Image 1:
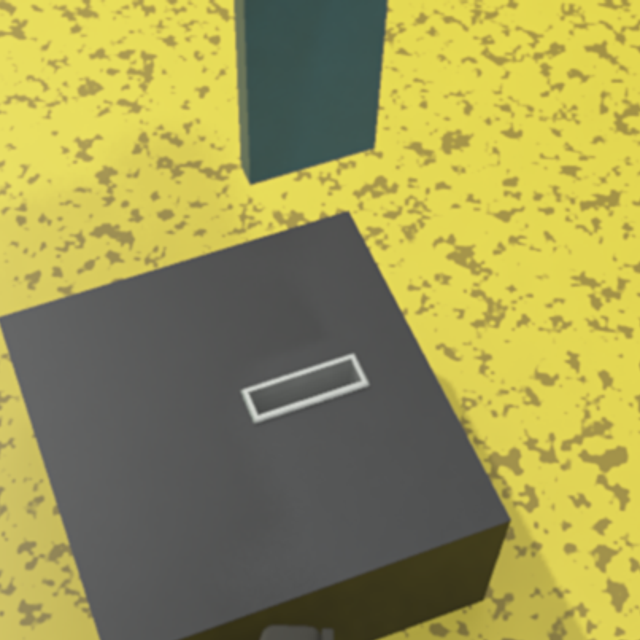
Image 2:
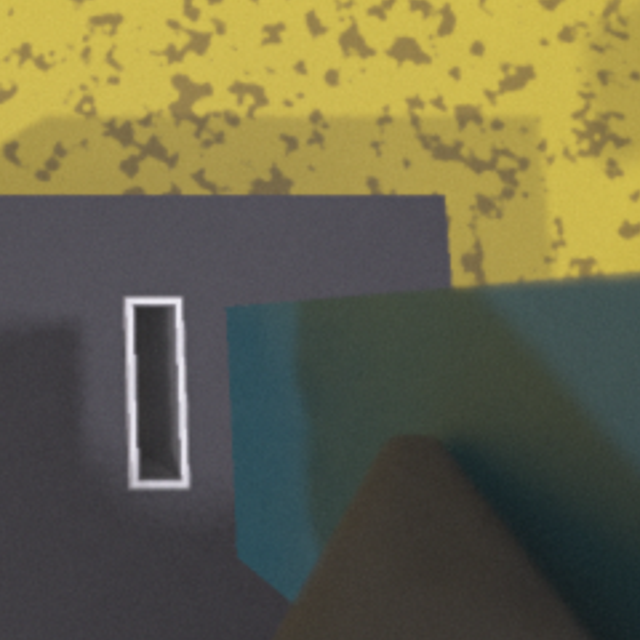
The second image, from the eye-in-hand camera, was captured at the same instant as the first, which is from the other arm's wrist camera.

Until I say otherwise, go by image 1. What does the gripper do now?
It's lined up and straight, so guide it straight in.
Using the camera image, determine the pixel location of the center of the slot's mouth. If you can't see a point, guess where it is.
[305, 386]
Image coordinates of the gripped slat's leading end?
[308, 158]
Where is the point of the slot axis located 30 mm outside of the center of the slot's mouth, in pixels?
[307, 307]
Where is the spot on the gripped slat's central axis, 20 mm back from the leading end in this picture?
[310, 71]
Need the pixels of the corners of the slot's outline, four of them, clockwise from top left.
[247, 392], [351, 358], [362, 381], [257, 415]
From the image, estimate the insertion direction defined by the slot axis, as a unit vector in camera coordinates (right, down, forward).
[0.01, 0.53, 0.85]
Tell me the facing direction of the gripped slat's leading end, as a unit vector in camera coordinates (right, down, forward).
[0.01, 0.53, 0.85]
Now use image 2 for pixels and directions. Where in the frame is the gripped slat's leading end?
[255, 429]
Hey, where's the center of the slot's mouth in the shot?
[156, 391]
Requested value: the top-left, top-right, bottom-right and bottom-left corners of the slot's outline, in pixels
[132, 304], [175, 304], [182, 480], [137, 480]
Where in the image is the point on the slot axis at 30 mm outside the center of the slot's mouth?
[187, 401]
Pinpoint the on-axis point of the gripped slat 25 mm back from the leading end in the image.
[316, 450]
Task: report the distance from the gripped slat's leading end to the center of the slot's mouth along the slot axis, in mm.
74
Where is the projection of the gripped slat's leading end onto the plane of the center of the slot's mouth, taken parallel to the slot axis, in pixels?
[157, 394]
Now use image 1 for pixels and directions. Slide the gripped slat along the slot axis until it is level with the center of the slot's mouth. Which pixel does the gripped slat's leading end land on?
[303, 387]
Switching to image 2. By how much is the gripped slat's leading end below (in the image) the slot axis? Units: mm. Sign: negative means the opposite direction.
0
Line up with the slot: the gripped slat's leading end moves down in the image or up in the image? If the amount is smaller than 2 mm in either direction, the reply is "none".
none
